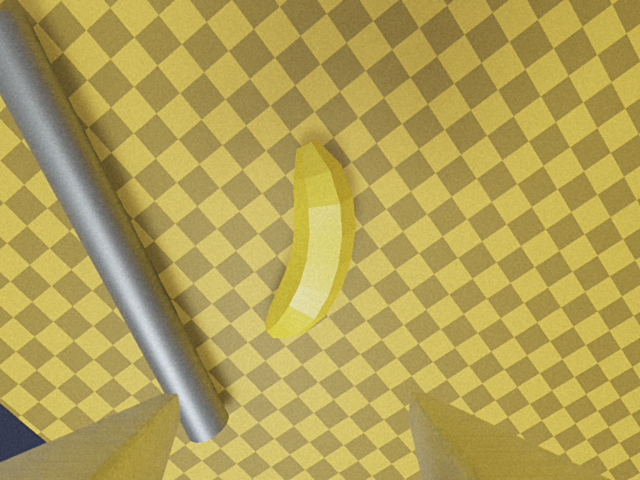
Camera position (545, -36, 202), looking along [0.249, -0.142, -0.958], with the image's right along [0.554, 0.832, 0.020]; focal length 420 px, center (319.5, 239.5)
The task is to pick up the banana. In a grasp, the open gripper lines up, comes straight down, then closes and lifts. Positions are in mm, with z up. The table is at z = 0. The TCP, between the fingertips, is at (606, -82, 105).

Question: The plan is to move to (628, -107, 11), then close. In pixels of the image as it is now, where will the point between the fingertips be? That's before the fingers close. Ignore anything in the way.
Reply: (286, 336)

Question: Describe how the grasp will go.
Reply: It slips out of the fingers as they lift.
